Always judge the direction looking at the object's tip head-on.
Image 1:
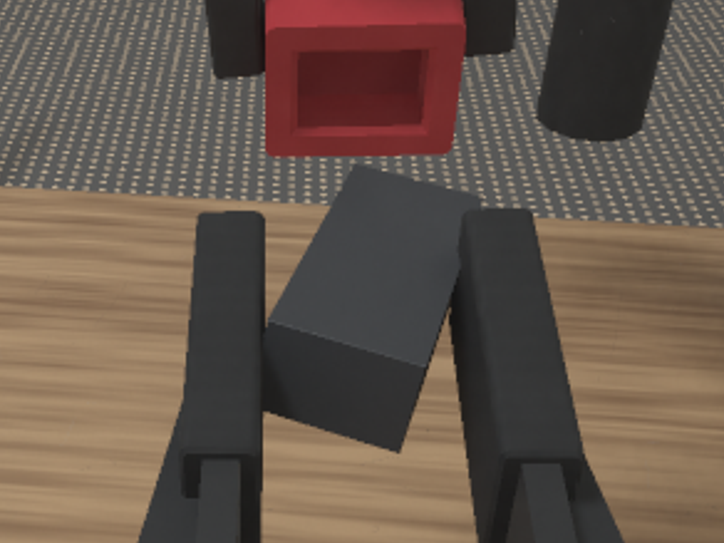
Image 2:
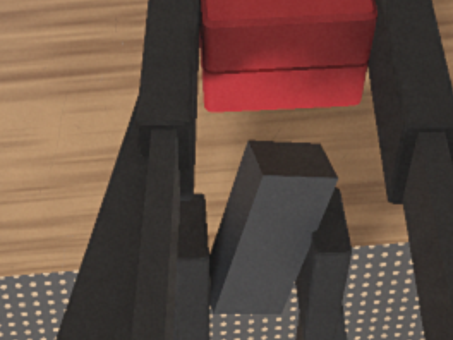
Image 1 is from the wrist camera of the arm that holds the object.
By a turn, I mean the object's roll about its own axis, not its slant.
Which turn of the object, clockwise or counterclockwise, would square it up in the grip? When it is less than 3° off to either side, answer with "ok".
Clockwise
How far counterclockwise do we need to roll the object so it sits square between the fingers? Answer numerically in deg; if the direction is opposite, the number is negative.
-10.4
